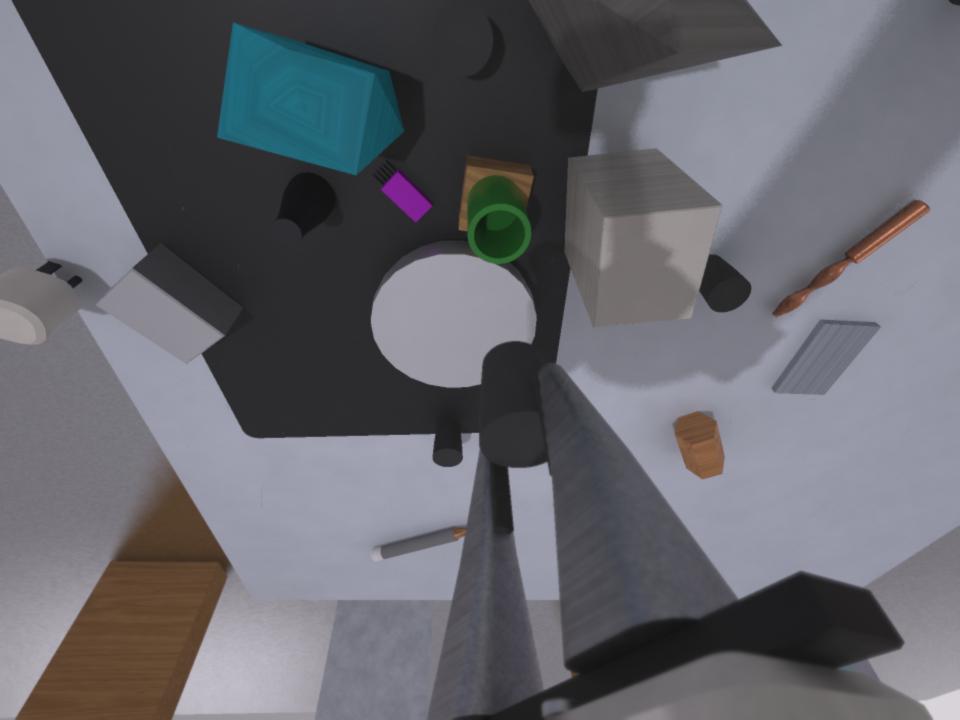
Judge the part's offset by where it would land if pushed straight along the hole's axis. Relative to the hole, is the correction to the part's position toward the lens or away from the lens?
Toward the lens
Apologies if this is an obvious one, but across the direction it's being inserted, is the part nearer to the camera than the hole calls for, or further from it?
further
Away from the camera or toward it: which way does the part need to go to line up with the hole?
toward
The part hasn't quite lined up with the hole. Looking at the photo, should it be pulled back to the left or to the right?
It should be pulled back to the right.
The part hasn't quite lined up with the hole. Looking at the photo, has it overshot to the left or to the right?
It has overshot to the left.
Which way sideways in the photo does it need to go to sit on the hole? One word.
right
